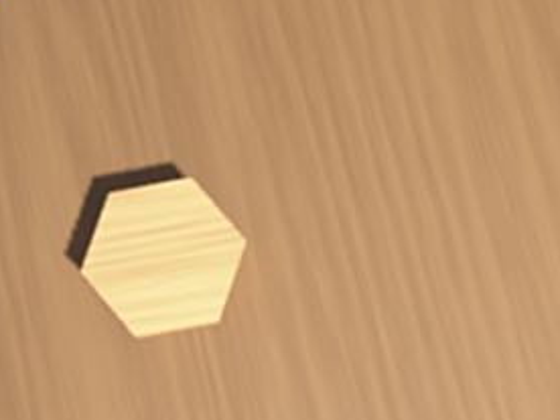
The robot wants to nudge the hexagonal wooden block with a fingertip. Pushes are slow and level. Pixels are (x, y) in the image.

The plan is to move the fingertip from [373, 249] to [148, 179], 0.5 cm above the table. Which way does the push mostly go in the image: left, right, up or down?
left

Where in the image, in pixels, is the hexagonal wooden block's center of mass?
[164, 259]

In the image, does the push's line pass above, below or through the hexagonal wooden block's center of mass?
Above it

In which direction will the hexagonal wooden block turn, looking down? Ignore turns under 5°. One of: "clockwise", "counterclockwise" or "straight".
counterclockwise
